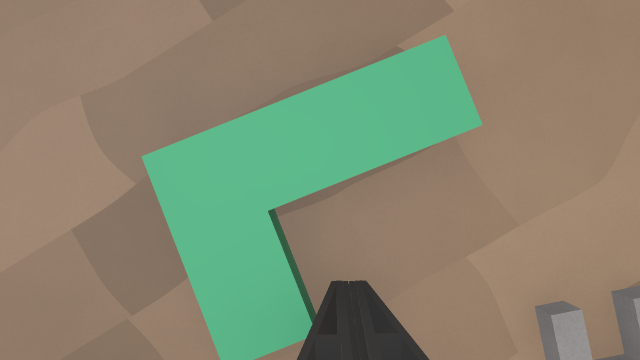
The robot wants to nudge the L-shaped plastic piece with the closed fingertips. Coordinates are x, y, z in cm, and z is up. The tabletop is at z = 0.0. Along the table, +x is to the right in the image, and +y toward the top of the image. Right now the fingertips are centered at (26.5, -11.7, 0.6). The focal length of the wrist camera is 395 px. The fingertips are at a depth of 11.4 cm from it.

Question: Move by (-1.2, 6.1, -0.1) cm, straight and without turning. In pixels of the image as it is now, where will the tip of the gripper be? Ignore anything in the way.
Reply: (306, 96)

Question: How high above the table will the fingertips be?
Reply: 0.5 cm

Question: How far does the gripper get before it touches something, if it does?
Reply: About 2.7 cm

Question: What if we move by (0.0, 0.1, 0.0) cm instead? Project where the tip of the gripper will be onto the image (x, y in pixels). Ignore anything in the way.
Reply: (348, 304)

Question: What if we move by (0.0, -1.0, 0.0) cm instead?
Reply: (349, 343)
